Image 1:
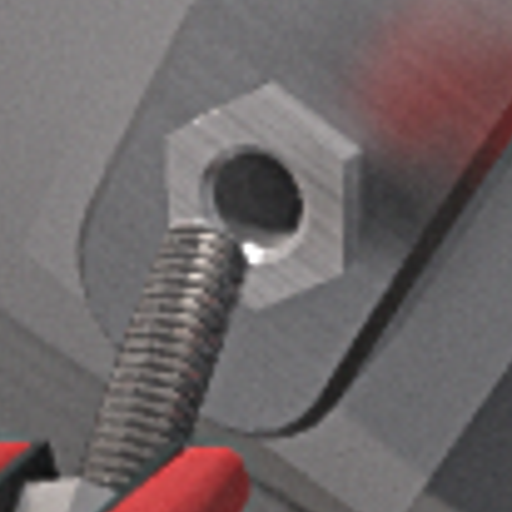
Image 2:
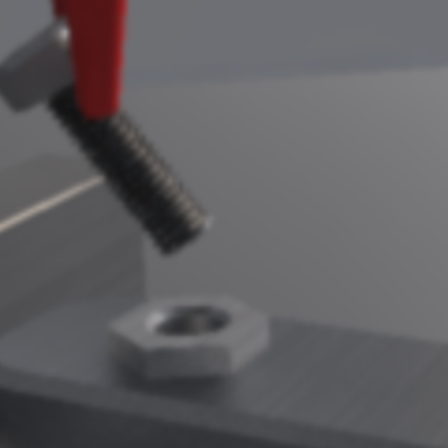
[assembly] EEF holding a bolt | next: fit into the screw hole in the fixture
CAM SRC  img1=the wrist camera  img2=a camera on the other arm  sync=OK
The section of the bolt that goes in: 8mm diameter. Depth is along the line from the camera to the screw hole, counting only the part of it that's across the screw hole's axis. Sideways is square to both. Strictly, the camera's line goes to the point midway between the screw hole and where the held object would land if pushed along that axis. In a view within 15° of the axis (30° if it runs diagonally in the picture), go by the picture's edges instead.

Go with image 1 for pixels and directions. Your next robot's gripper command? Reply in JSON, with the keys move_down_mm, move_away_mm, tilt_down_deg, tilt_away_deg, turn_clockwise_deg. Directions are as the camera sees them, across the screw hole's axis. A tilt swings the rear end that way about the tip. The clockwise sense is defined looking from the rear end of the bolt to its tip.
{"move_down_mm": -0.7, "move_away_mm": 1.2, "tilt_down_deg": -28, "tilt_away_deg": -21, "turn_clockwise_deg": 0}
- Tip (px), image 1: (208,246)
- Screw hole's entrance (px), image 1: (252,204)
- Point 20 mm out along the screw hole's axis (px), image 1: (146,280)
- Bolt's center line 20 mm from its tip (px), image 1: (133,458)
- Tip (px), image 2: (186,237)
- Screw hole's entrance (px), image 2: (188,320)
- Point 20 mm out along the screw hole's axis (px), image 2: (183,170)
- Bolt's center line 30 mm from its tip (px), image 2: (38,49)
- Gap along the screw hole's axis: 11.6 mm
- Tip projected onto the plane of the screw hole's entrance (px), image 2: (189,324)
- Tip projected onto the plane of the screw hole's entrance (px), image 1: (266,204)
